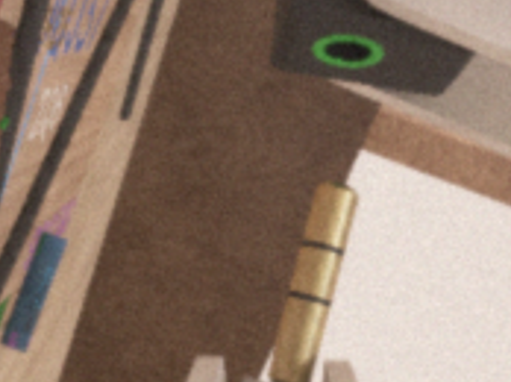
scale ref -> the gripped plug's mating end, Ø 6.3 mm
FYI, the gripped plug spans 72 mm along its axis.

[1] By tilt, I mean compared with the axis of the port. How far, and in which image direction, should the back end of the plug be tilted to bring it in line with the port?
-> 9° to the right

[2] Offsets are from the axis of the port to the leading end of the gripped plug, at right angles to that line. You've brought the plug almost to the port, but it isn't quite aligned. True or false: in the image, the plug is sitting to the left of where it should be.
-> False

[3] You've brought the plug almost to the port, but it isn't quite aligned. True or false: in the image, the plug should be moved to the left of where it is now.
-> True

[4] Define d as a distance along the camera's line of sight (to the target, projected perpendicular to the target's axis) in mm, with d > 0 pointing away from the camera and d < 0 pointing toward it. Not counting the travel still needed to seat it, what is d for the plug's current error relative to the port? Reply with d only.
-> 7

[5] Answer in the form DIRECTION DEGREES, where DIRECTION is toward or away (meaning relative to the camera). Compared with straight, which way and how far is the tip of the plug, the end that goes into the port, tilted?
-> toward 8

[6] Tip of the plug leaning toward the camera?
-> Yes
